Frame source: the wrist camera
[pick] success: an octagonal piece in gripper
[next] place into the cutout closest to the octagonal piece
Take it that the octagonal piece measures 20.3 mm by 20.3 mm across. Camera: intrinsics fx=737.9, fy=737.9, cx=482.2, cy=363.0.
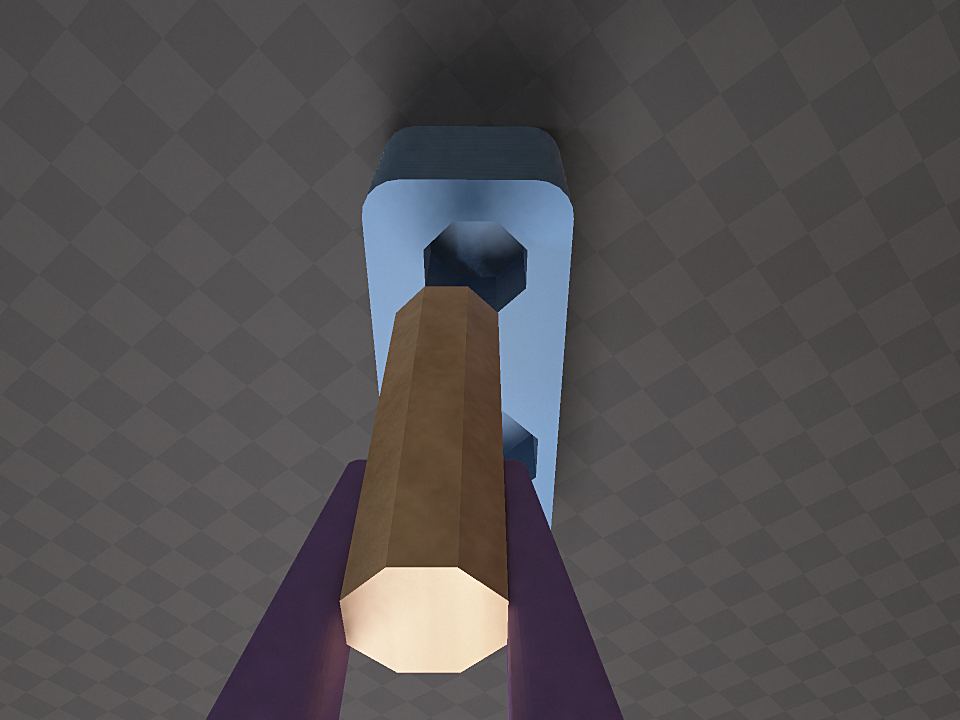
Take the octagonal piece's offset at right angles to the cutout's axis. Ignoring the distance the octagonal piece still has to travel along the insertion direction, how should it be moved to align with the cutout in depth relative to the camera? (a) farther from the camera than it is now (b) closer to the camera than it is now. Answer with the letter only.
b

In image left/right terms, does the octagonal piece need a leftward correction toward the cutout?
No

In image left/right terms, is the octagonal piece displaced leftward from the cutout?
Yes

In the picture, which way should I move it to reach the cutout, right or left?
right
